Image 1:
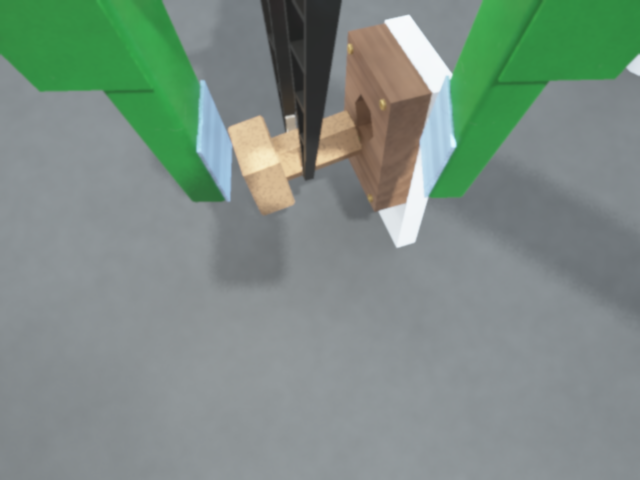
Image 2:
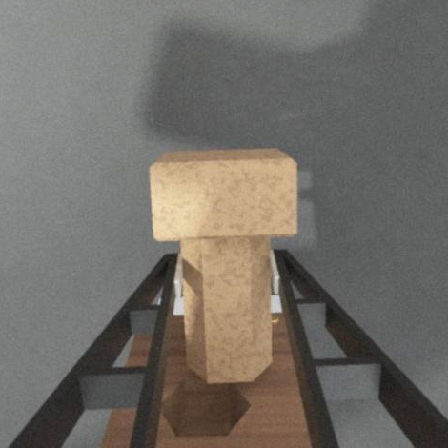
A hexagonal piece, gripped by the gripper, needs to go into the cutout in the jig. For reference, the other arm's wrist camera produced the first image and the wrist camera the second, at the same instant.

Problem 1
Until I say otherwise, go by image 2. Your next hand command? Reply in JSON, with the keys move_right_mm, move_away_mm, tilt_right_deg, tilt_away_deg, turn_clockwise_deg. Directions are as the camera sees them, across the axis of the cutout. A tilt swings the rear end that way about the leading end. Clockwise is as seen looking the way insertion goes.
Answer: {"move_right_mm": -7.3, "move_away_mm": -13.9, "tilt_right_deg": -1, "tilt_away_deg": -9, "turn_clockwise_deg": 2}
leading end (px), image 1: (354, 132)
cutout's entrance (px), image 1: (363, 119)
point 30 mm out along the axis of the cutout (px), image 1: (304, 134)
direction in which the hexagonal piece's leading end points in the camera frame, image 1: [0.93, -0.36, 0.03]
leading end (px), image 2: (229, 365)
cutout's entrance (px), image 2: (204, 406)
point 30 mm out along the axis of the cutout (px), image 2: (198, 304)
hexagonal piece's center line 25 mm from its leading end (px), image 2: (226, 281)
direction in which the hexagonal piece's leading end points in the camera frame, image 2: [0.03, 0.98, 0.21]
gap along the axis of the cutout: 0.17 cm
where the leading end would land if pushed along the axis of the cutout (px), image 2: (229, 370)
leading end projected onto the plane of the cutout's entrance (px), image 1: (357, 131)
